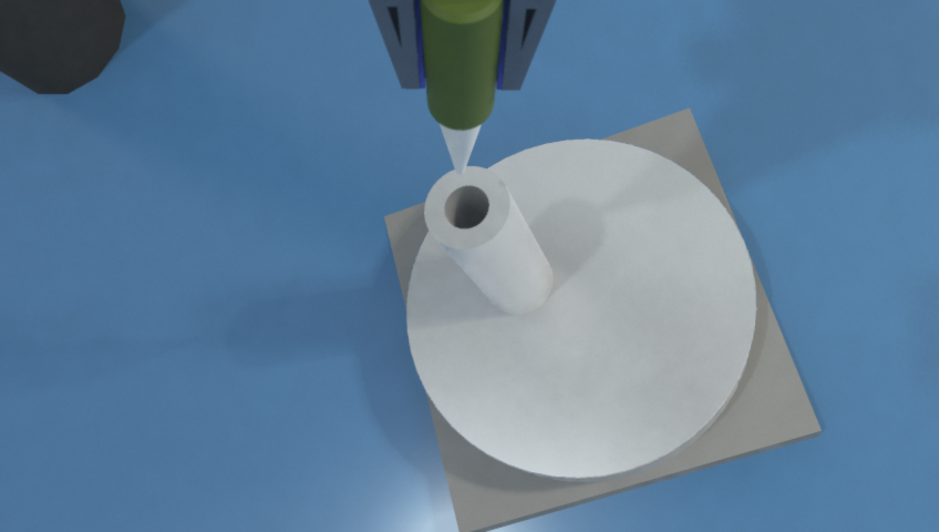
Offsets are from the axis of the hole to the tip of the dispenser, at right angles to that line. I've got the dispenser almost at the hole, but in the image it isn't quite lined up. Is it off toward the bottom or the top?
top

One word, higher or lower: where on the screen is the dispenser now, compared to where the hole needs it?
higher

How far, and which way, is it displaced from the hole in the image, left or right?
4.1 mm right

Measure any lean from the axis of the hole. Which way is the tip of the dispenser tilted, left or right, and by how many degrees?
Left, 16 degrees

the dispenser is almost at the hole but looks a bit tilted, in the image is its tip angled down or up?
its tip is angled up.

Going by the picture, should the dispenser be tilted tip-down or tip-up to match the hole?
tip-down

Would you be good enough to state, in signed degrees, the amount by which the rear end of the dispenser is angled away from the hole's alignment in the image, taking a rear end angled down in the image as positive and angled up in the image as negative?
+2°
